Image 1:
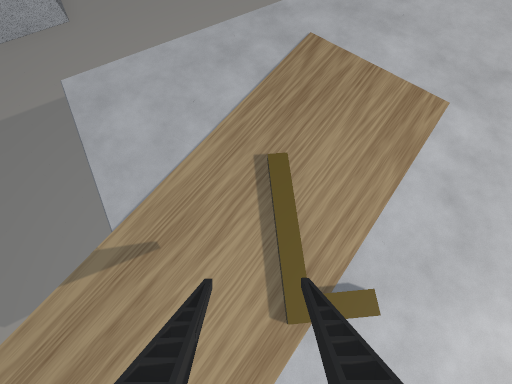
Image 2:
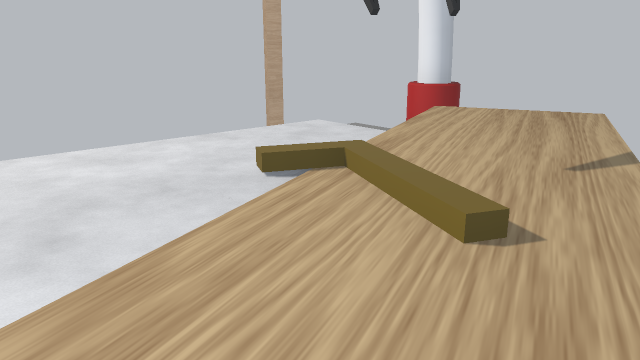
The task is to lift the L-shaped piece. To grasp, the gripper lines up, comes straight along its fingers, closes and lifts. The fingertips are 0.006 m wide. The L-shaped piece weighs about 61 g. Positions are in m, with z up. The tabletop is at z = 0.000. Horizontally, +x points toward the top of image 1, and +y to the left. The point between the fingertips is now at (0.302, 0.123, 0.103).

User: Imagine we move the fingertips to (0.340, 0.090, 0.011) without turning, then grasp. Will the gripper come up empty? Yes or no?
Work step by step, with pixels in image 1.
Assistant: Open fingertips: (264, 247) and (318, 247)
Their height above the table: 0.011 m
Way in: clear.
The fingers overlap it by 0.006 m from their tips.
Width at the pads: 0.022 m
Once gripped, the pads press on it about 5° from head-on.
Weight: about 61 g
Center of mass: (300, 247)
The pads can hold that.
Answer: No

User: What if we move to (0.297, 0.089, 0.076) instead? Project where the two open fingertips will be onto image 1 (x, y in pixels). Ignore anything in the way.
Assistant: (268, 293) and (345, 293)

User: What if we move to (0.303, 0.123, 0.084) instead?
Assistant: (217, 284) and (296, 283)

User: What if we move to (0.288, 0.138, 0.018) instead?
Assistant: (209, 306) and (270, 306)

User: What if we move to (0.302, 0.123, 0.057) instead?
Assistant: (221, 287) and (291, 286)
